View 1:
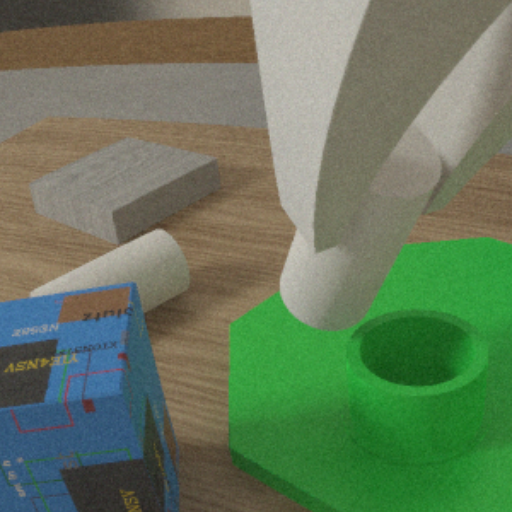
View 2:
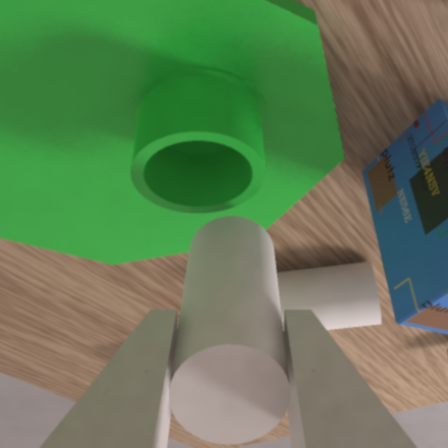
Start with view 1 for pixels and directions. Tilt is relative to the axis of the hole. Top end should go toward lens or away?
away

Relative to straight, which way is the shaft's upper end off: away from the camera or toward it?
Its upper end is off toward the camera.

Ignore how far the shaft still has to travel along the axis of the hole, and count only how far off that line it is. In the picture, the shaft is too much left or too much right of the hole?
Too much left

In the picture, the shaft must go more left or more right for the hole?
More right

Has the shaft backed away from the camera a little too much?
Yes

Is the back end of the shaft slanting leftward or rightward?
It slants rightward.
